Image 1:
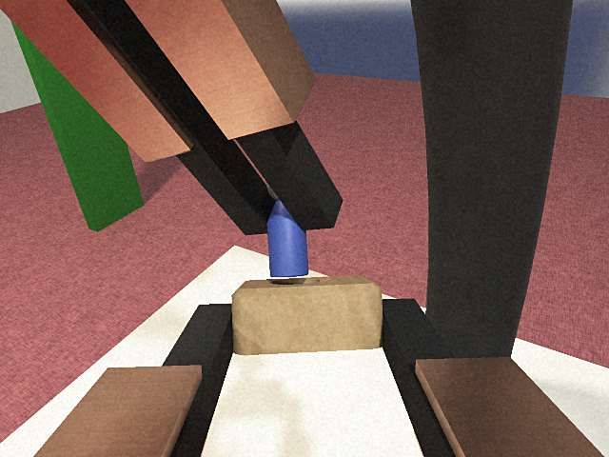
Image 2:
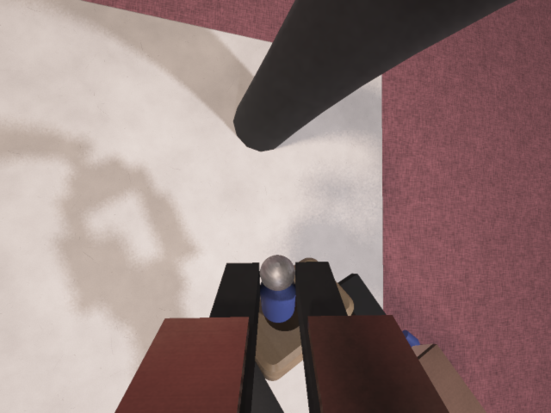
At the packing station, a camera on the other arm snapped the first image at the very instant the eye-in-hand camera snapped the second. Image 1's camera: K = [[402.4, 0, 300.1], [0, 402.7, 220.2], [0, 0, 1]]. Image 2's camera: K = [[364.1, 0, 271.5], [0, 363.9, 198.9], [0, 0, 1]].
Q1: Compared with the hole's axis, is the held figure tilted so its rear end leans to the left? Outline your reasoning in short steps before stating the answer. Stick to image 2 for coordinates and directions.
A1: Leading end at [278, 306]
30 mm back along its center line: [277, 277]
If it were straight, that would be at [279, 278]
The difference has a component of 2.1 px to the left
At about 2.62 px/mm, that's 2.1 / 2.62 = 0.8 mm
Its rear end leans asin(0.8 / 30) = 2° that way, so its leading end points to the right
Final answer: Yes
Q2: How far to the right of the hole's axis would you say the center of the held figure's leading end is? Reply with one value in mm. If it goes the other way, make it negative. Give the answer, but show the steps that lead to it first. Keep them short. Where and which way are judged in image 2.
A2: Leading end at [278, 306], hole at [284, 310]
Gap along the axis ≈ 1.9 mm
Pushed straight in, it lands at [278, 308]
Its miss has a component of 6.5 px to the left
Scale that way ≈ 2.22 px/mm
Offset = 6.5 / 2.22 = 2.9 mm
Final answer: -2.9
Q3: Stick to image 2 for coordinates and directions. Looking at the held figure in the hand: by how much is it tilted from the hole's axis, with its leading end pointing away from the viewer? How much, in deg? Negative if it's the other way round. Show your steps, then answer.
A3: If it were straight, the held figure would be seen about 20° from end-on
It's seen about 20° from end-on
Its rear end leans 20 - 20 = 0°
Final answer: 0
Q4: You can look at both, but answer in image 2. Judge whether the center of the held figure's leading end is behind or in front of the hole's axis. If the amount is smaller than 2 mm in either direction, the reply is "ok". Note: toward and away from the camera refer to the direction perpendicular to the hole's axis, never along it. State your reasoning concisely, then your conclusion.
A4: Image 2: leading end at [278, 306], hole at [284, 310]
Image 1: leading end at [289, 275], hole at [294, 281]
Let g be the gap along the axis, d the offset away from image 2's camera, and s the offset to the right in image 2
s ≈ -2.9 mm
In image 2 it looks 1.2 mm out along the axis: 0.34 g + 0.94 d + 0.02 s = 1.2
In image 1 it looks 2.2 mm out along the axis: 0.99 g + 0.08 d - 0.07 s = 2.2
Solving: g = 2.0 mm, d = 0.6 mm
Final answer: ok
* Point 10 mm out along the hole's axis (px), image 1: [293, 254]
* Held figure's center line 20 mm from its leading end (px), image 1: [286, 222]
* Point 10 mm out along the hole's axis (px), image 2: [285, 301]
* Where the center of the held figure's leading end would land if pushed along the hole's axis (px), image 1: [289, 281]
